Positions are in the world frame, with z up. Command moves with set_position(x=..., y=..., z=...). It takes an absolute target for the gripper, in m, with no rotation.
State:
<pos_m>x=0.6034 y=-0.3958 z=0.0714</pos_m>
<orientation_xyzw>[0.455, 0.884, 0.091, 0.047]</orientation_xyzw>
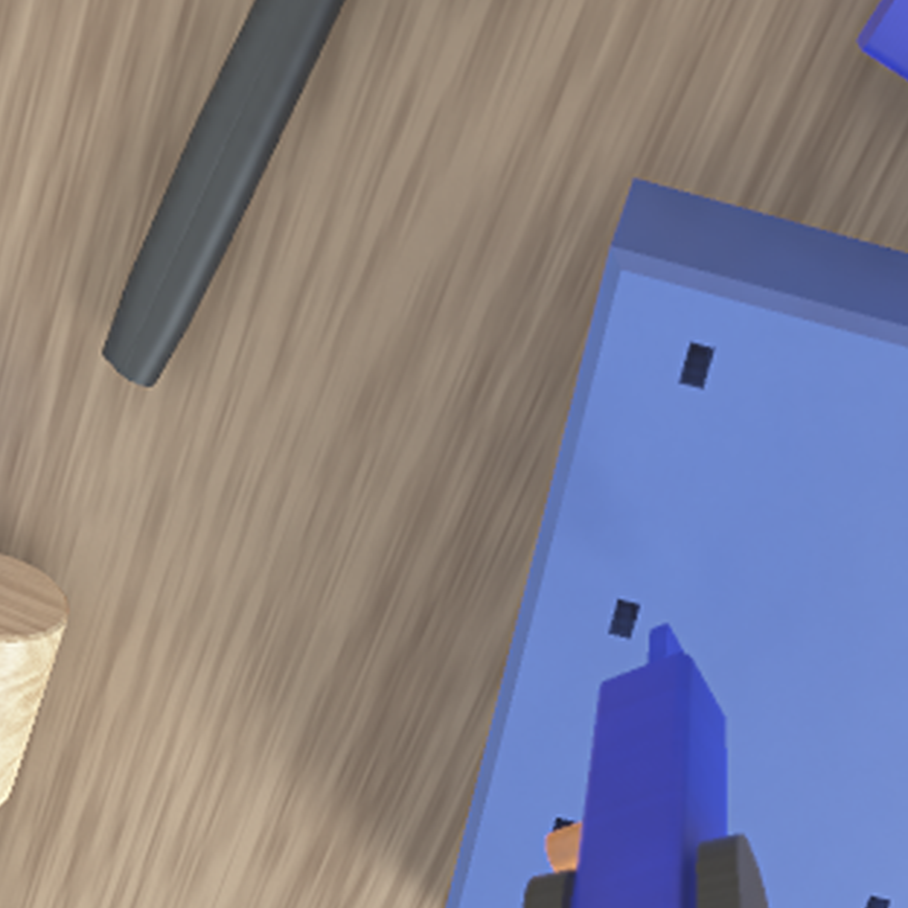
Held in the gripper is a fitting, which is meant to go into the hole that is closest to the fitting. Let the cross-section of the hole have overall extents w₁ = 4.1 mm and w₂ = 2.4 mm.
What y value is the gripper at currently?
-0.3958 m
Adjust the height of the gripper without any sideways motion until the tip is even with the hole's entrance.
set_position(x=0.6034, y=-0.3958, z=0.0655)
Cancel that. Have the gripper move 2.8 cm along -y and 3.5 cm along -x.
set_position(x=0.5684, y=-0.4238, z=0.0714)
